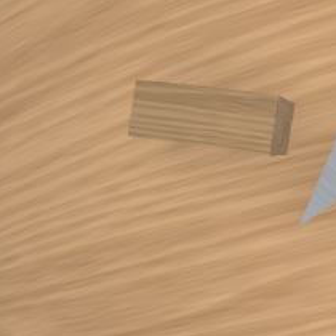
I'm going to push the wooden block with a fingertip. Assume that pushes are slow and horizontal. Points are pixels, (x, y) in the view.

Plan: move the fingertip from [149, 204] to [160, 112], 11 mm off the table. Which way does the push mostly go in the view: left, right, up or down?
up

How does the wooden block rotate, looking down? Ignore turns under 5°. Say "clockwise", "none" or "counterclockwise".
clockwise
